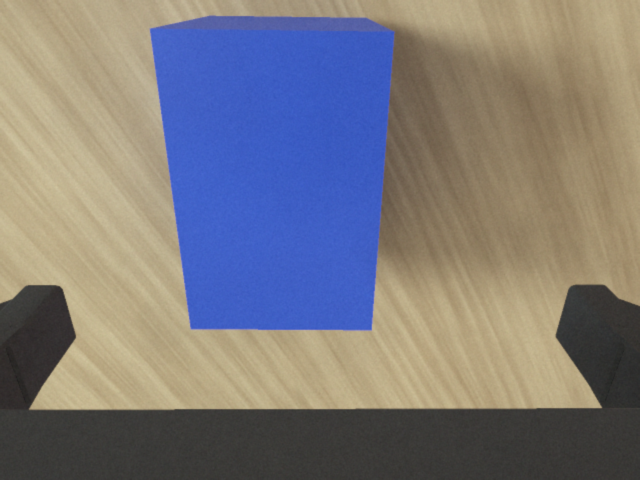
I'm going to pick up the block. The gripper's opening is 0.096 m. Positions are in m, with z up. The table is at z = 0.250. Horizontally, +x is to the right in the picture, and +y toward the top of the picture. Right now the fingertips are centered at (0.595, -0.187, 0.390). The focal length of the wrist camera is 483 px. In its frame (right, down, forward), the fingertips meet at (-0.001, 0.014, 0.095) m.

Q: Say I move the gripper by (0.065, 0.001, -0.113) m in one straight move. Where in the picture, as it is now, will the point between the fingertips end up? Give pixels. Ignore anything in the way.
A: (478, 145)

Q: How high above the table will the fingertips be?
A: 0.027 m

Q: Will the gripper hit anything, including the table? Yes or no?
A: Yes
